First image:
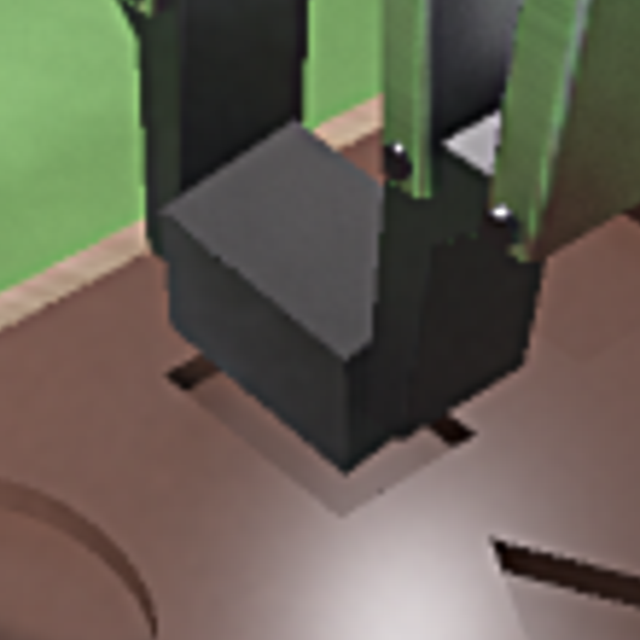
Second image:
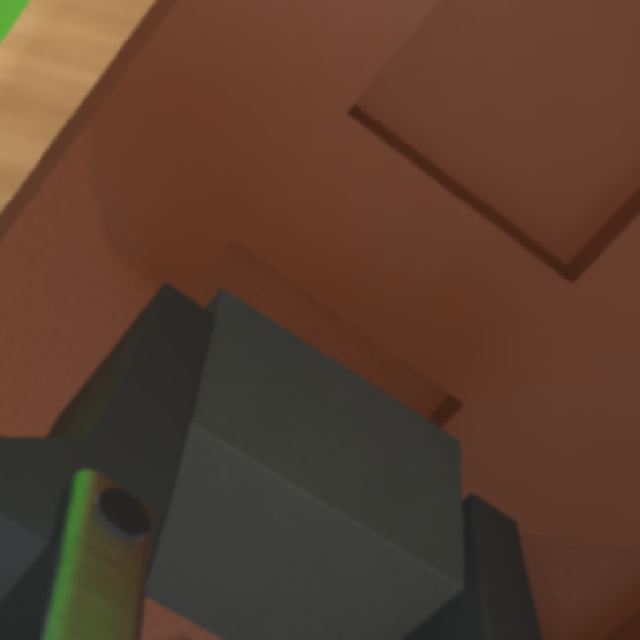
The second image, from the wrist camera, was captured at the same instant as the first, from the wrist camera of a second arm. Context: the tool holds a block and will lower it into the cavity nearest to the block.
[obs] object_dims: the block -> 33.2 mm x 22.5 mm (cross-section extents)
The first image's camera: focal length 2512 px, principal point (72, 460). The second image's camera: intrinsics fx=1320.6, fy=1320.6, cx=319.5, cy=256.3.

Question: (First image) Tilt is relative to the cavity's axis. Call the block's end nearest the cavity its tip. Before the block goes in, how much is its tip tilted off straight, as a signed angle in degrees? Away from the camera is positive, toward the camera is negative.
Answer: +8°
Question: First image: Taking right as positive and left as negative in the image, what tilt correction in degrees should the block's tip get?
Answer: -3°
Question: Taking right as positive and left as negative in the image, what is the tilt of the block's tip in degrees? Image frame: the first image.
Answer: 3°
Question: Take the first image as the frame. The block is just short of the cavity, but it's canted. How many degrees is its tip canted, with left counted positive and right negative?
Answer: -3°
